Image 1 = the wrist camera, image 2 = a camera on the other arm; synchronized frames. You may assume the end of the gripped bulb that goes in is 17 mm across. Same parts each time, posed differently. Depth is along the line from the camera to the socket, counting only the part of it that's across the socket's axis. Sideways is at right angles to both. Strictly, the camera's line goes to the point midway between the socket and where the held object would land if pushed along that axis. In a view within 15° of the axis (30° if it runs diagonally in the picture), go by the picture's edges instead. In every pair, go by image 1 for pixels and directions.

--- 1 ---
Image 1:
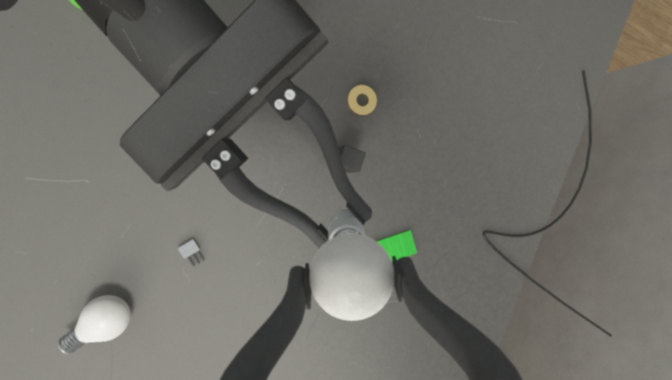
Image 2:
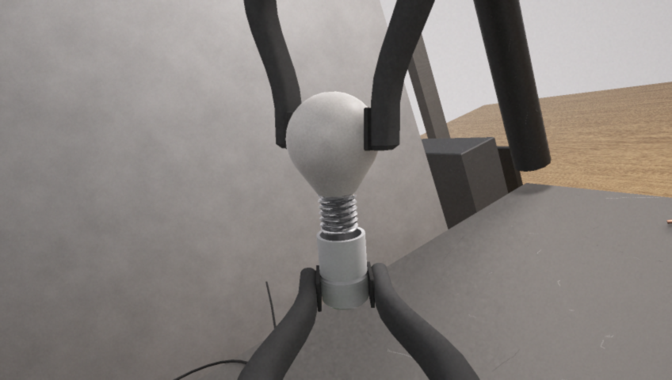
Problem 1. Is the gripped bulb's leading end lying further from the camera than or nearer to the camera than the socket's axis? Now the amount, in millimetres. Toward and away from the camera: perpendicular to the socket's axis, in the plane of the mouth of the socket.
1 mm nearer

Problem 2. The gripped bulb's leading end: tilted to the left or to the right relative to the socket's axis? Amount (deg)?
0°
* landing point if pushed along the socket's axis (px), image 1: [347, 242]

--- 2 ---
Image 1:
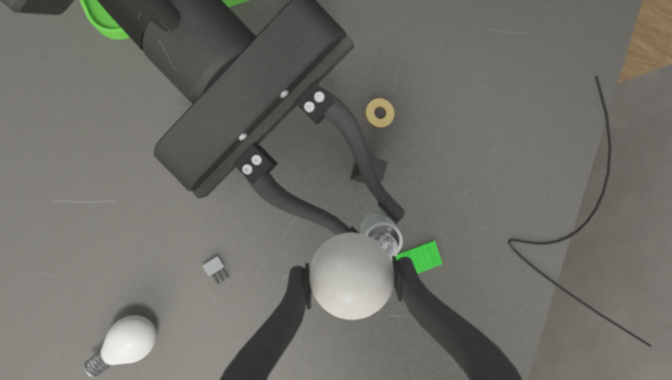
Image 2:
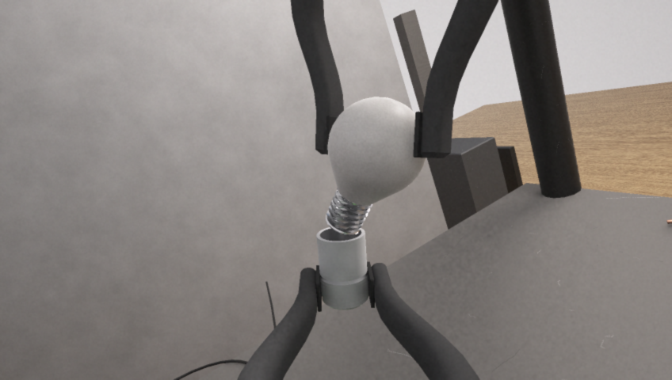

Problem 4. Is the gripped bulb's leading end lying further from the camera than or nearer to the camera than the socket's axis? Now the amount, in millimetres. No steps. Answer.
2 mm further

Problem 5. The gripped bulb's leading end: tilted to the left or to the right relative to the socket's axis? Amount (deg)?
28° right
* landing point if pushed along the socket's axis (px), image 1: [383, 244]

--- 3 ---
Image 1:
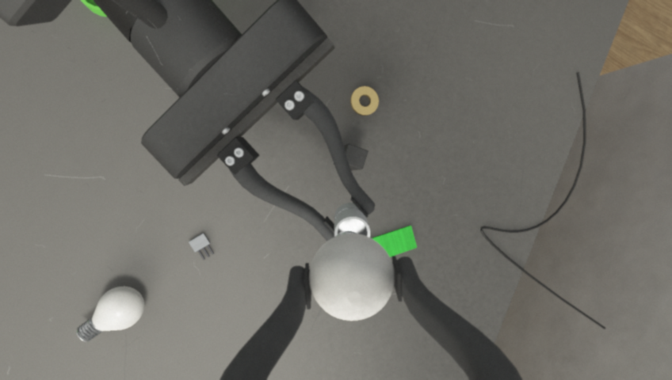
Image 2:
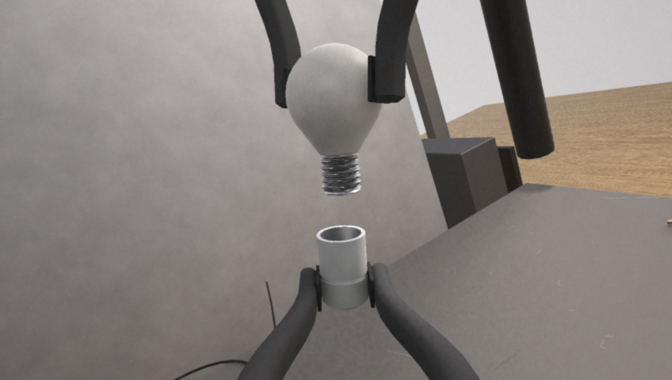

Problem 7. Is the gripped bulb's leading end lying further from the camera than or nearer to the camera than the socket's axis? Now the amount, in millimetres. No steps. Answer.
2 mm nearer

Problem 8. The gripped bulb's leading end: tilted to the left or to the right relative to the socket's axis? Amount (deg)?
0°
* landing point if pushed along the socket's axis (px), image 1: [346, 231]
